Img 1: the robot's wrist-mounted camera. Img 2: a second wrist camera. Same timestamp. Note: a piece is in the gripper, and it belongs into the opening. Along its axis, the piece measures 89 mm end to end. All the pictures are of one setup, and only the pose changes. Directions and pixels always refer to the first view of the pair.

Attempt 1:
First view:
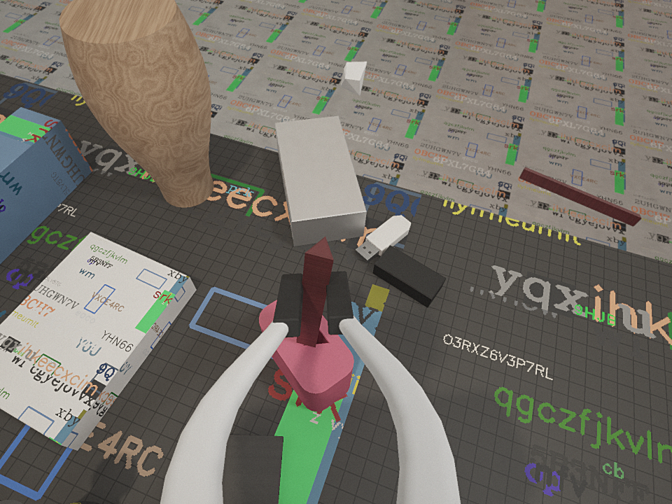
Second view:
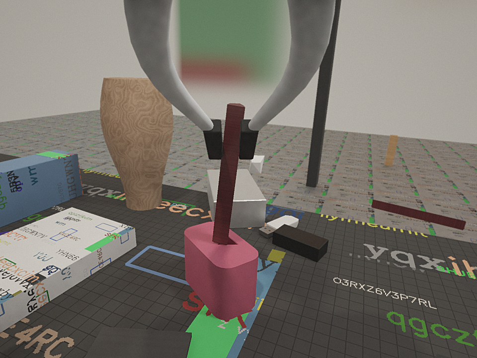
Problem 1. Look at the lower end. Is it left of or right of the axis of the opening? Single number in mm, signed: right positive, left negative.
-4.7
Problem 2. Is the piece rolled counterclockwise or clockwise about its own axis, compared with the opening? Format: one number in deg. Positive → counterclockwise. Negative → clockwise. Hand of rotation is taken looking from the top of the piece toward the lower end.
-19
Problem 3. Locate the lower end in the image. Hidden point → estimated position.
(307,340)

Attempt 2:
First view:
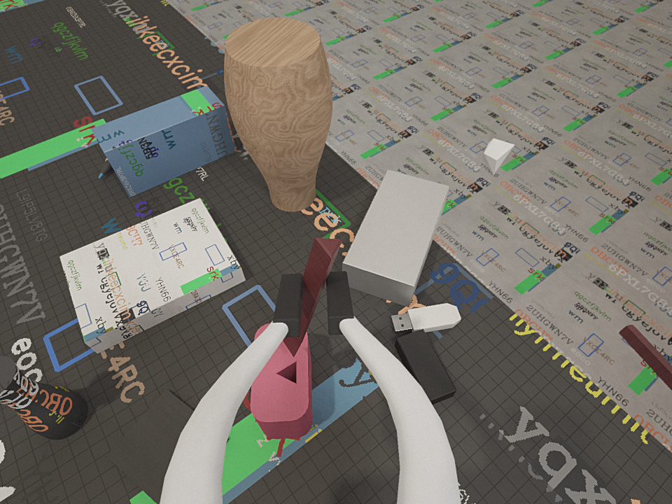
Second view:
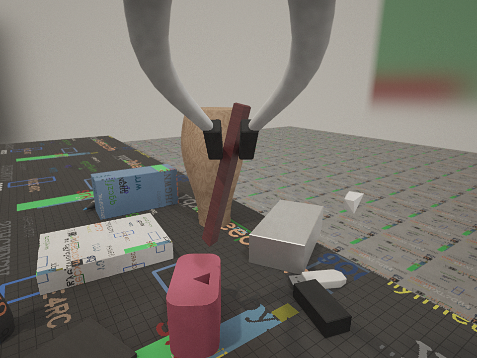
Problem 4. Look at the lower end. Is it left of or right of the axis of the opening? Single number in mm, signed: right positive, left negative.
+4.9
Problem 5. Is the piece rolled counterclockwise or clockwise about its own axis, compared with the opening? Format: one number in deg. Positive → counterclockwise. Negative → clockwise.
-27
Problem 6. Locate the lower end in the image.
(293,347)

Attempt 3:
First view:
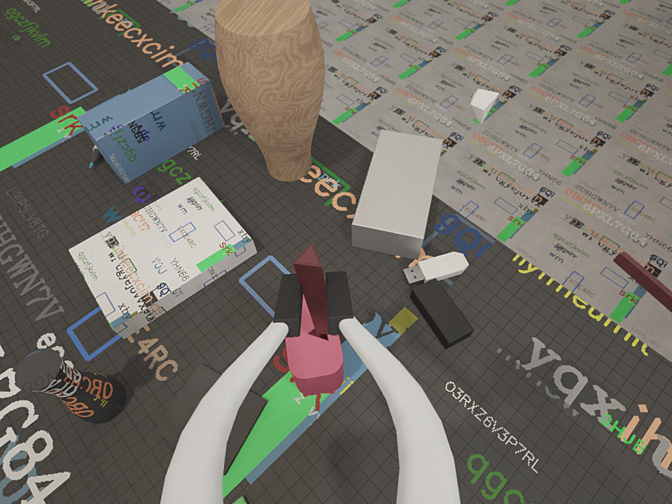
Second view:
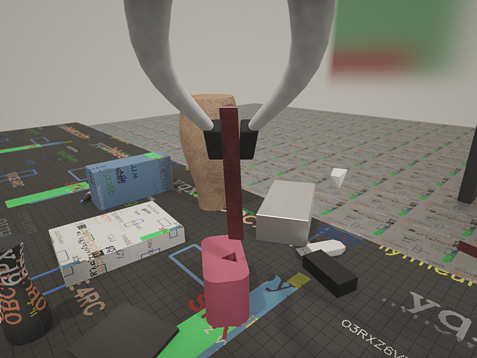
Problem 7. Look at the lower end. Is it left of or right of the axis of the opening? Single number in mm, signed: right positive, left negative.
+3.9
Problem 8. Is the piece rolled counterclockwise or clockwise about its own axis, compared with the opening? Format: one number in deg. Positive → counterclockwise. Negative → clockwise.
+10
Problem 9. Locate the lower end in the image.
(327,329)

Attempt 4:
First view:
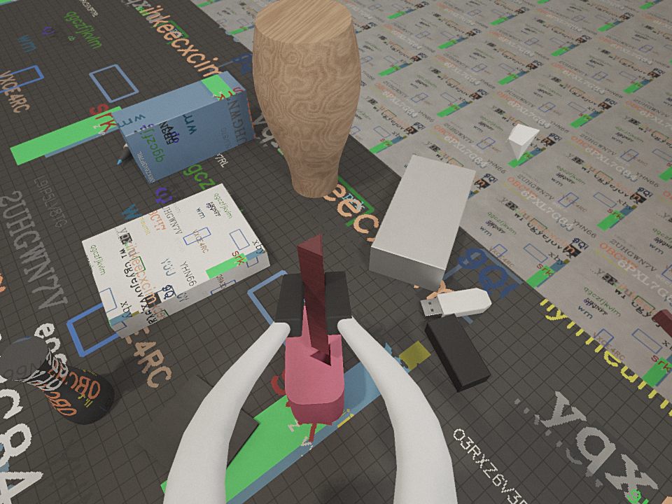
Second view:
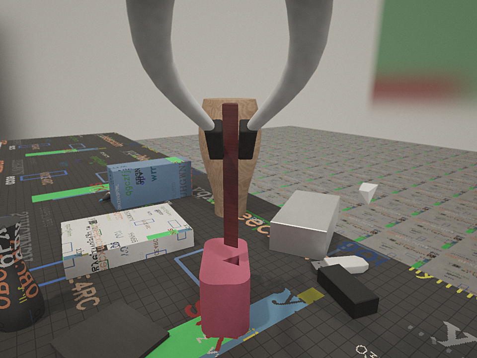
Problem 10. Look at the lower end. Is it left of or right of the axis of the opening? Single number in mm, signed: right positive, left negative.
0.0
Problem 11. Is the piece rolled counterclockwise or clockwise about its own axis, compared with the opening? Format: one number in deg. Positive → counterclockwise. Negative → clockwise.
0
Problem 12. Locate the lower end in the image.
(322,346)

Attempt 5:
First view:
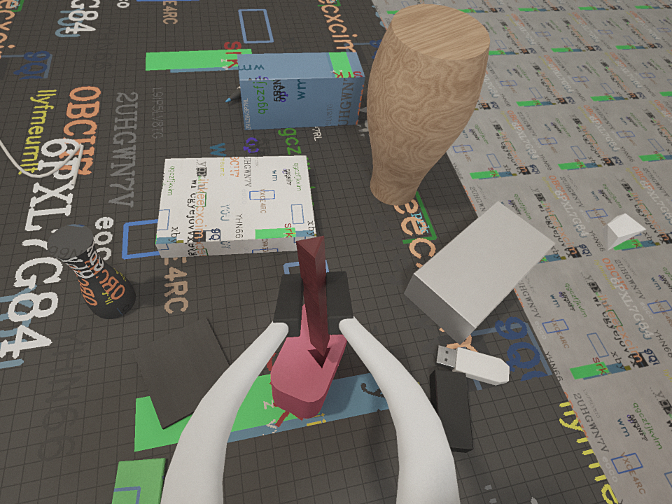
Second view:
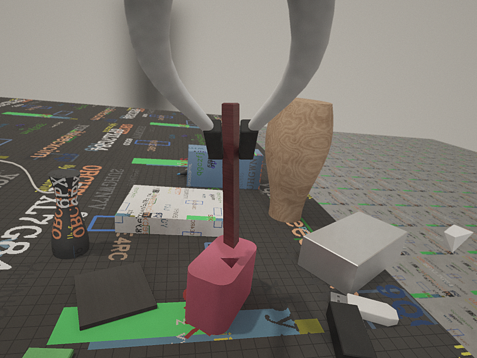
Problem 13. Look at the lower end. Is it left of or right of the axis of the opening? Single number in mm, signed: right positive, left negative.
-0.2
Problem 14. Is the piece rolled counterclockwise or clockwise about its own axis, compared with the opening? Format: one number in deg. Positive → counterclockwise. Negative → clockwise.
+4
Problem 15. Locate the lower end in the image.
(321,346)
